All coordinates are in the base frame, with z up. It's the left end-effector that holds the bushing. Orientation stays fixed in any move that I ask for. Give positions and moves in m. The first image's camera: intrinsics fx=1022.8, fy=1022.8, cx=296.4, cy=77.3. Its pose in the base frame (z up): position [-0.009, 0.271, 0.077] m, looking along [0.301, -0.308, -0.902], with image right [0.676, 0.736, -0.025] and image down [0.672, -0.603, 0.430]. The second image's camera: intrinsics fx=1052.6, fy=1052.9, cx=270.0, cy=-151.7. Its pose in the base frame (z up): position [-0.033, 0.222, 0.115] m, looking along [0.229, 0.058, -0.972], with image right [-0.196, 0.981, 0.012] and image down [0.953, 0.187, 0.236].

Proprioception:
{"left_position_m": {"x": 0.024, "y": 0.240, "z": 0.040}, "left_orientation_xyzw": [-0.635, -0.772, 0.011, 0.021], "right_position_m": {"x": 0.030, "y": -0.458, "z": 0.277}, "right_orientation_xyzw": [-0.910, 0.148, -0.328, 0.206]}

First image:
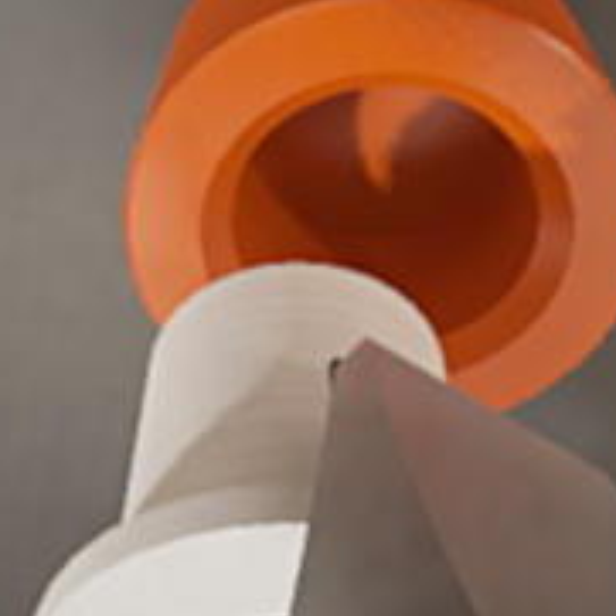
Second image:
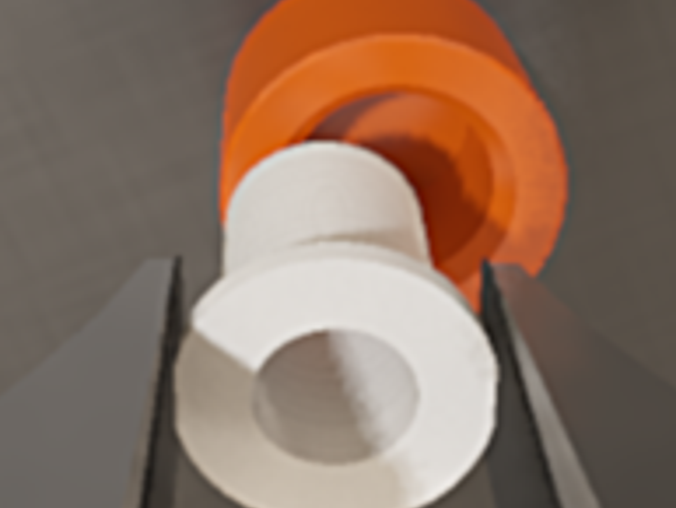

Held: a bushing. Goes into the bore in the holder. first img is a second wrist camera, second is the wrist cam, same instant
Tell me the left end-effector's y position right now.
0.240
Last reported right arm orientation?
[-0.910, 0.148, -0.328, 0.206]
